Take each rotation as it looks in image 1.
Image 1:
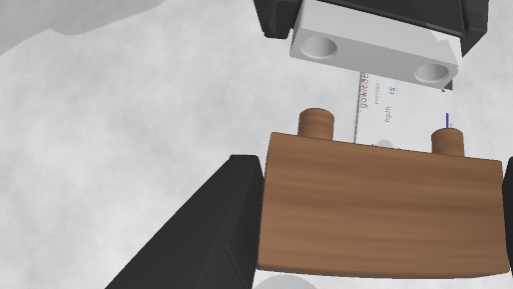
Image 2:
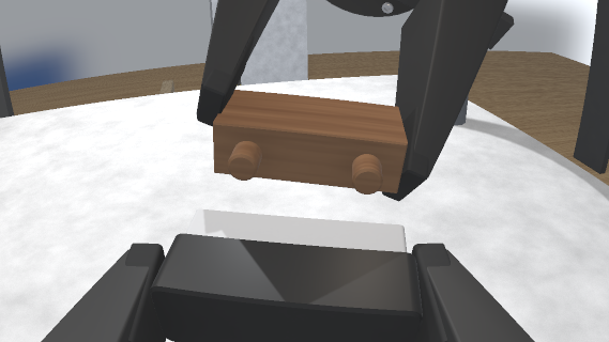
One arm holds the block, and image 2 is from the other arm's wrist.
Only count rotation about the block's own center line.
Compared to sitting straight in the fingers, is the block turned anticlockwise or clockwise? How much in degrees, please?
18.2° clockwise
